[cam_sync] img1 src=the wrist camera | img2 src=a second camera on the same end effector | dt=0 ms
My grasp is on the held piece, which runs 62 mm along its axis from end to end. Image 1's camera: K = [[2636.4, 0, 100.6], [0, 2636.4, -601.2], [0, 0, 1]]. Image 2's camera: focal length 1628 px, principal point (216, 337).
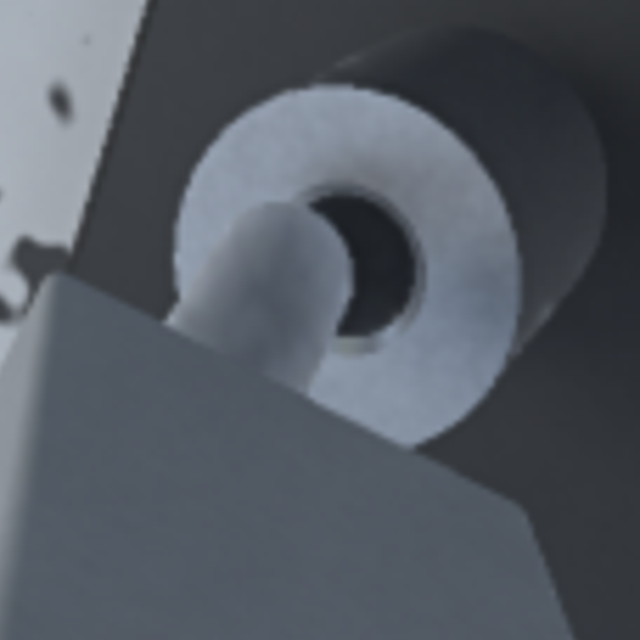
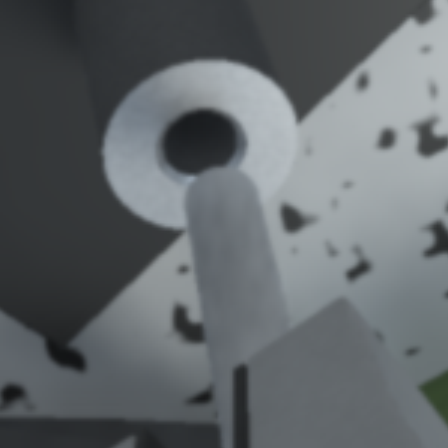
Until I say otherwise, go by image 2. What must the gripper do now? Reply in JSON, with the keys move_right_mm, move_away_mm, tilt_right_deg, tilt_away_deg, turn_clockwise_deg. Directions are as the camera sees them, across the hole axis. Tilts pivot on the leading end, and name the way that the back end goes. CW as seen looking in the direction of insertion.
{"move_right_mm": -0.3, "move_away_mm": -1.6, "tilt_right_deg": 3, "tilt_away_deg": 8, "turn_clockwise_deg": 0}
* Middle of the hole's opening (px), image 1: (343, 268)
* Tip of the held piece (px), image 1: (282, 272)
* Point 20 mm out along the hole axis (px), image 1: (225, 364)
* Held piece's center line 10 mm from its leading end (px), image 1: (247, 338)
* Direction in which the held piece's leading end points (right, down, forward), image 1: [0.22, 0.03, 0.97]
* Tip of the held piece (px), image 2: (221, 201)
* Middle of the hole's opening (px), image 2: (201, 148)
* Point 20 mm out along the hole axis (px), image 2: (241, 278)
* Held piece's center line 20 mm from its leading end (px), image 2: (246, 318)
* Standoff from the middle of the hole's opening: 6.6 mm
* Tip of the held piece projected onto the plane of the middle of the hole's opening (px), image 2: (209, 161)
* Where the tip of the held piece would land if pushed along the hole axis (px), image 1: (318, 245)
